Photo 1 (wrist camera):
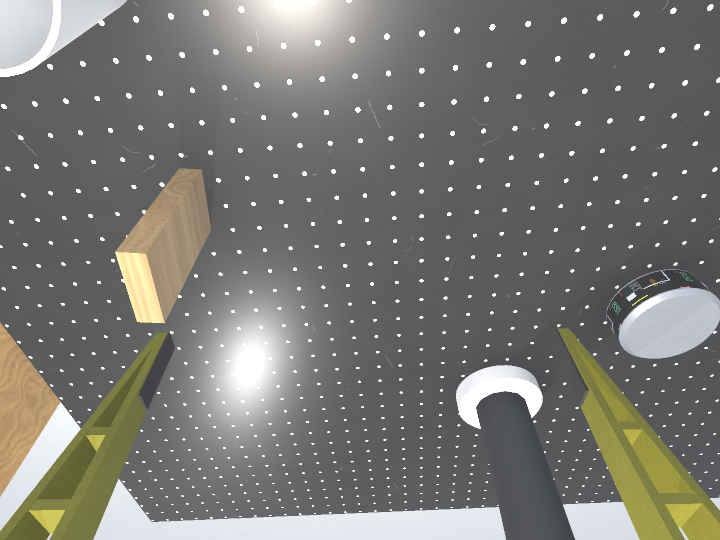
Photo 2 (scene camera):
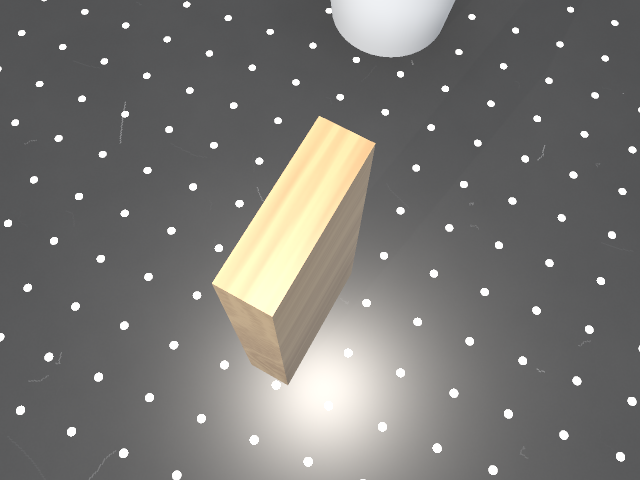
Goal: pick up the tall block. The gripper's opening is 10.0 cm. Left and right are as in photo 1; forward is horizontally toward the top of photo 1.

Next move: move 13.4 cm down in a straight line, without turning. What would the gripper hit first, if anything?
Nothing
